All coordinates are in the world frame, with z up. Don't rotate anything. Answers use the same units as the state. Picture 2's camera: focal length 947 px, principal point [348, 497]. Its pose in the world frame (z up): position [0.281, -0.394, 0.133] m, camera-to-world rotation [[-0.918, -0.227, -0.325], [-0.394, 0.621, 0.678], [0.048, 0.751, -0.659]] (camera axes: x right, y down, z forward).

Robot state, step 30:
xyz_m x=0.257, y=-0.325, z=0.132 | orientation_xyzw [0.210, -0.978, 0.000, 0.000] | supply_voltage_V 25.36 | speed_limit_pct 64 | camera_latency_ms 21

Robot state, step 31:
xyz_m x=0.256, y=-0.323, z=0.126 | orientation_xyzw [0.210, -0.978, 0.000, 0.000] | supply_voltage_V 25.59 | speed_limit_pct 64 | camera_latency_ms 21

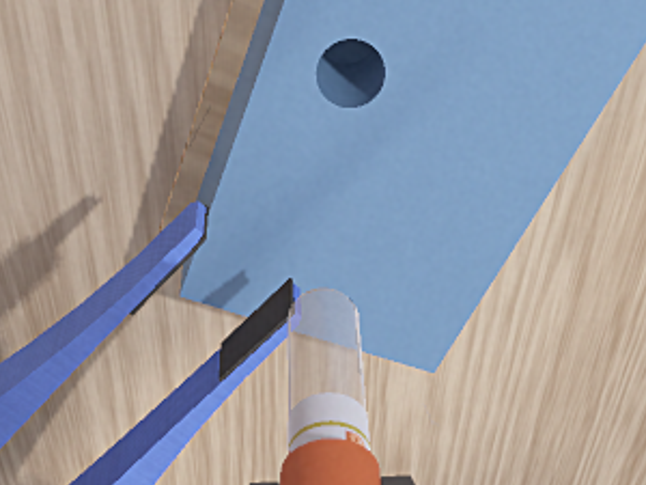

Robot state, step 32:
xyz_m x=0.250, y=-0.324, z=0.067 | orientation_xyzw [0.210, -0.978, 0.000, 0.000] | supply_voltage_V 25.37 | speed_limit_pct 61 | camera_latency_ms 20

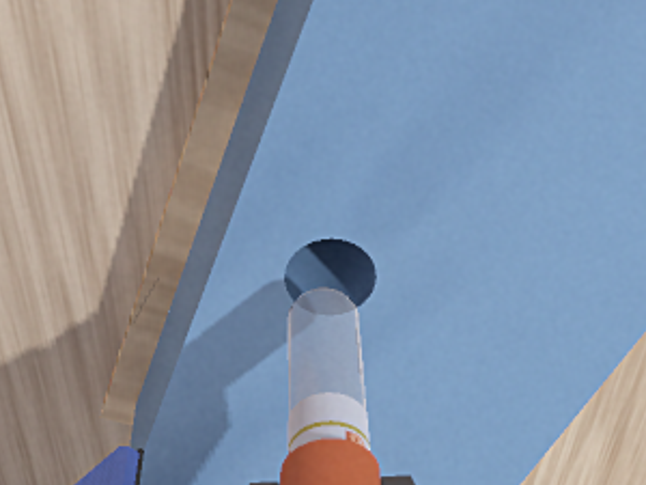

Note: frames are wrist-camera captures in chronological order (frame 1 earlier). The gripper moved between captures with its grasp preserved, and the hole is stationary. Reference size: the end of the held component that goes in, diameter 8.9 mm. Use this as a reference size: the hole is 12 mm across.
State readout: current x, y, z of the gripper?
x=0.250, y=-0.324, z=0.067
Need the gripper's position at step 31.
x=0.256, y=-0.323, z=0.126
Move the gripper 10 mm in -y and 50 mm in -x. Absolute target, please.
x=0.200, y=-0.334, z=0.067
